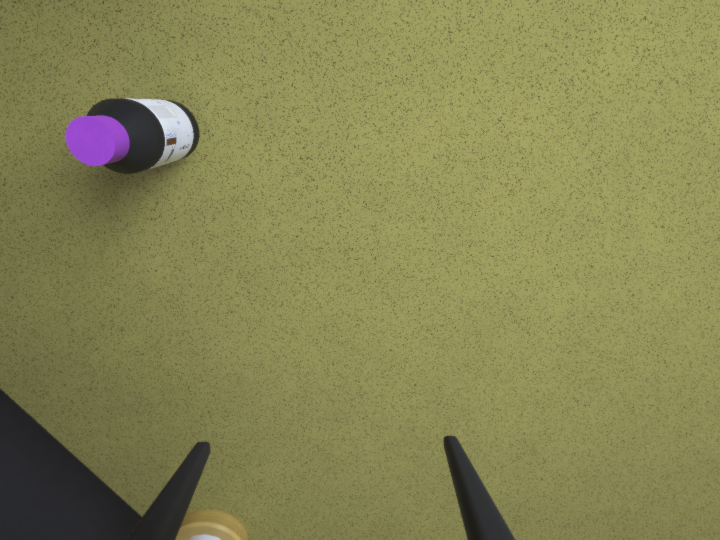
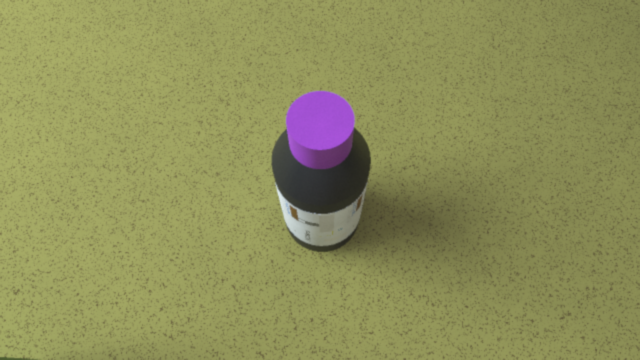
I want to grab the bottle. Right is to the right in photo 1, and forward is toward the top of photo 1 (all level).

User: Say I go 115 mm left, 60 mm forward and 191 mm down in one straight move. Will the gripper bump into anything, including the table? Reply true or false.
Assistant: true
